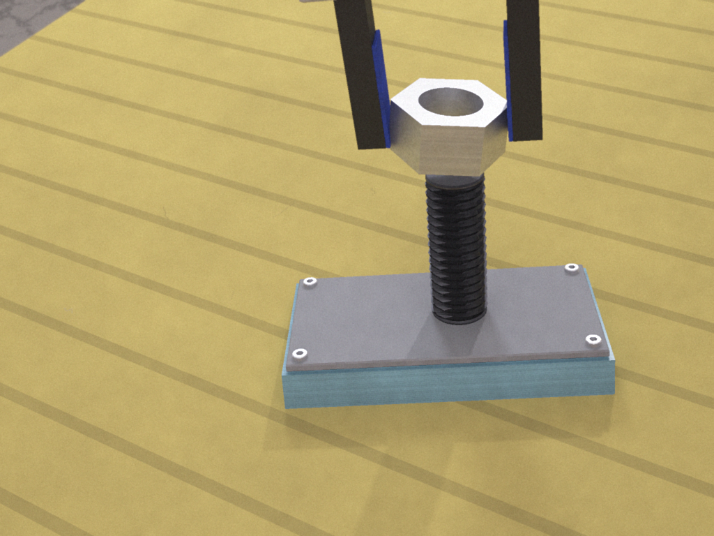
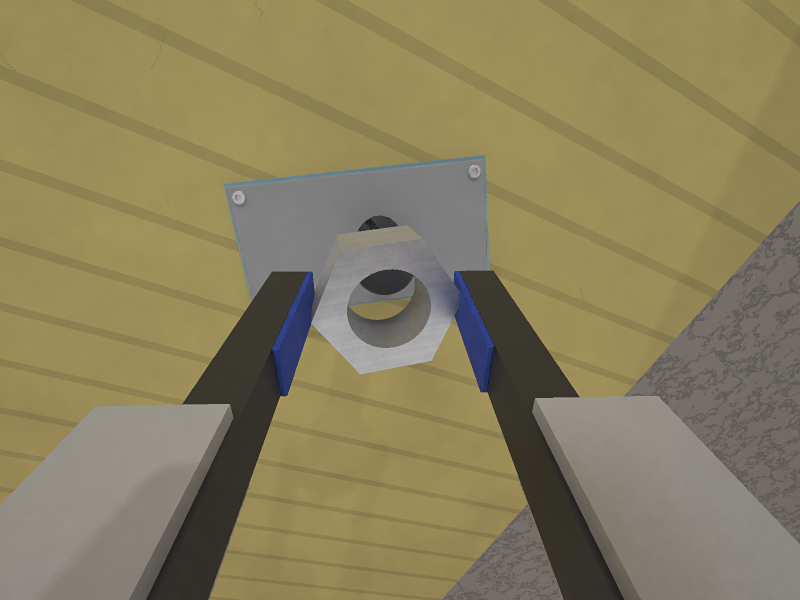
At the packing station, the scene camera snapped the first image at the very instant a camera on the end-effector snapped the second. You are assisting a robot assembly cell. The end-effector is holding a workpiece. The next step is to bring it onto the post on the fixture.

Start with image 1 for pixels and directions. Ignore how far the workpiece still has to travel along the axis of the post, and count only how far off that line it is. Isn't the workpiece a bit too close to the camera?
Yes
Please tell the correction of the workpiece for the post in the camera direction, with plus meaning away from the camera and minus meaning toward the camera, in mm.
+4 mm
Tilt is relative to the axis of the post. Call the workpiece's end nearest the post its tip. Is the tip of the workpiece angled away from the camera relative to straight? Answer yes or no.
yes
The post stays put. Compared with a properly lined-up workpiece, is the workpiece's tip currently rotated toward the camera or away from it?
The tip is rotated 4° away from the camera.
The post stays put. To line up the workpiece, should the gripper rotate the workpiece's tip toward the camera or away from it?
Rotate the tip 4° toward the camera.
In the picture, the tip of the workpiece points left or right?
left
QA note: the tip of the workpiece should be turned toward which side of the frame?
Right
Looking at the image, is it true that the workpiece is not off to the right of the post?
Yes
